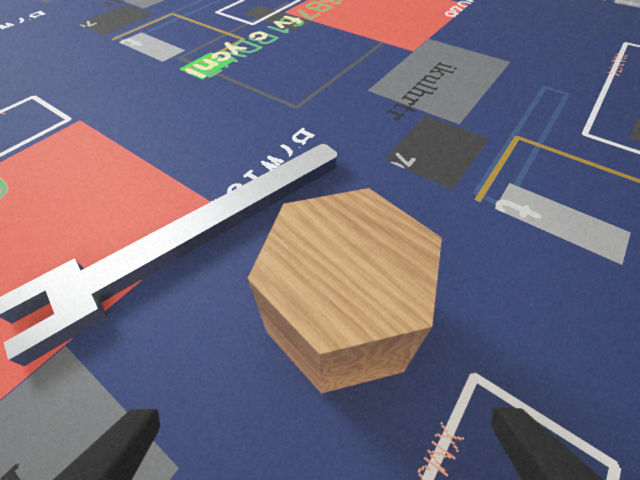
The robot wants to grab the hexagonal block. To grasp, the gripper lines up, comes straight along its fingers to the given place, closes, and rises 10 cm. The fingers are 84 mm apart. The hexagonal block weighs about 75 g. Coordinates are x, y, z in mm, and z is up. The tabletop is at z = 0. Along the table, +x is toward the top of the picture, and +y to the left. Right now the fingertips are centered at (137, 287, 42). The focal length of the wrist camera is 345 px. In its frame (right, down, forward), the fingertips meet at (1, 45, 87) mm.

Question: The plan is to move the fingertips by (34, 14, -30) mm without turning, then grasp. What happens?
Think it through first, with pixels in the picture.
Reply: Open fingertips: (178, 334) and (398, 333)
Their height above the table: 11 mm
Way in: a finger hits the hexagonal block at (410, 351).
Answer: A finger hits the hexagonal block on the way in.
